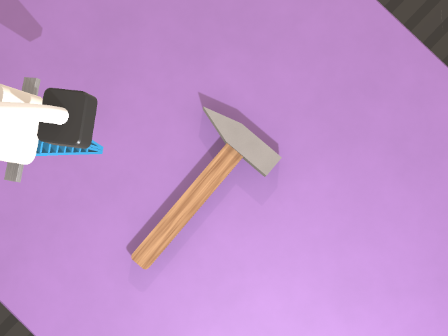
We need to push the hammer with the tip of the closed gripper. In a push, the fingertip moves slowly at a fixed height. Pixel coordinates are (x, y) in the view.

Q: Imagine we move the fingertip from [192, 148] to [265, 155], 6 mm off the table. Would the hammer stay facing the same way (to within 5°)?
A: No.
